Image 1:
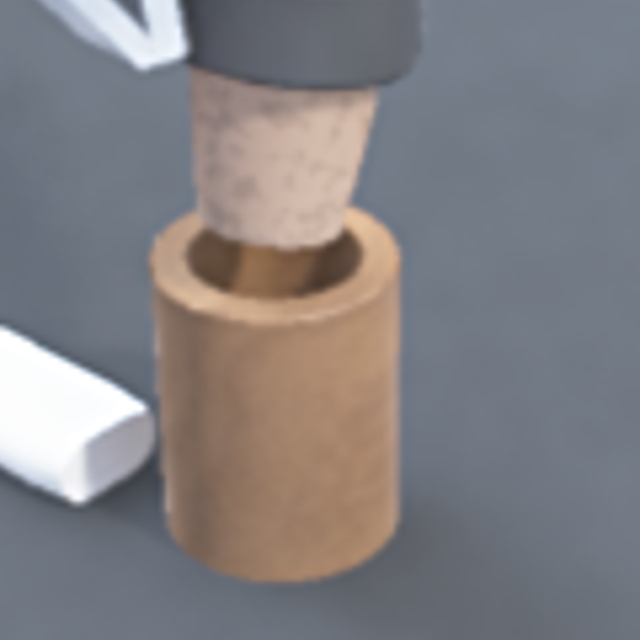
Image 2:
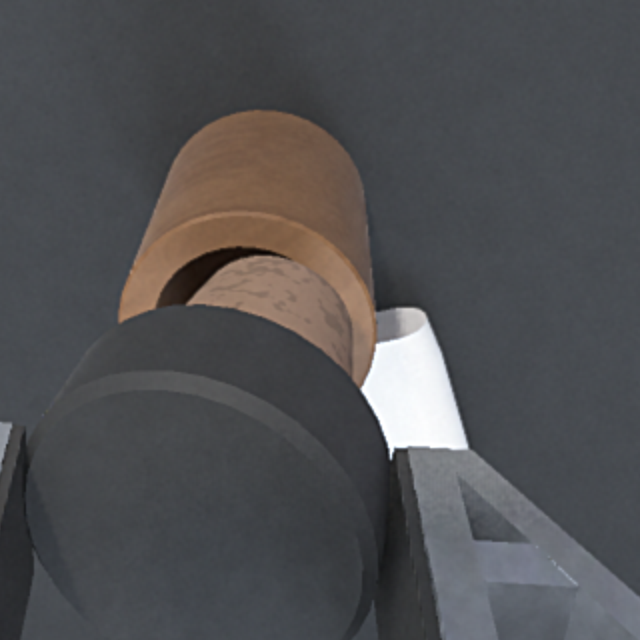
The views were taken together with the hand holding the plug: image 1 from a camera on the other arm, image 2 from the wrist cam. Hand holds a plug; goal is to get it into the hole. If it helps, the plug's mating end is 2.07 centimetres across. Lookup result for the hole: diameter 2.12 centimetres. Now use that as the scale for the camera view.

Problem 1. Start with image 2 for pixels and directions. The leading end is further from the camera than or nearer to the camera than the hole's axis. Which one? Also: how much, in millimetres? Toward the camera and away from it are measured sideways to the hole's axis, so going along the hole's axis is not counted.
nearer, 5.8 mm
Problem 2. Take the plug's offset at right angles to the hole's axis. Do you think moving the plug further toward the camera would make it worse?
Yes
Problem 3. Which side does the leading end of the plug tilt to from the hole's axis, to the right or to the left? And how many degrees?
right, 9°
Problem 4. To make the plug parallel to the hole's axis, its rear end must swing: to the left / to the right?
right
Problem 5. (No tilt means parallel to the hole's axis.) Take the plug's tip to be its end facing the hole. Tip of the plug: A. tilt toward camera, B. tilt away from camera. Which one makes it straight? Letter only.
B
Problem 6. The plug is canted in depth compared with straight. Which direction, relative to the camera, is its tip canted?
Toward the camera
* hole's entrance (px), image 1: [274, 253]
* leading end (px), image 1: [270, 218]
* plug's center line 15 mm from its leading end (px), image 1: [282, 92]
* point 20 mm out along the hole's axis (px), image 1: [270, 100]
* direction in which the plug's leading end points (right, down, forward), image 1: [-0.14, 0.88, 0.45]
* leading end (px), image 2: [273, 327]
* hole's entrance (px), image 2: [245, 332]
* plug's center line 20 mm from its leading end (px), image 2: [224, 447]
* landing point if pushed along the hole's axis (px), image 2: [277, 289]
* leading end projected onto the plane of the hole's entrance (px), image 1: [272, 282]
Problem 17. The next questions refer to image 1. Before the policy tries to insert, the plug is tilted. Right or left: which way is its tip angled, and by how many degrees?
Left, 7 degrees
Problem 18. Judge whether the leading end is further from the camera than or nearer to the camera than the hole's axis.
nearer
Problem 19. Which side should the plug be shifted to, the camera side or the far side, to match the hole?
The far side, 6.5 mm.
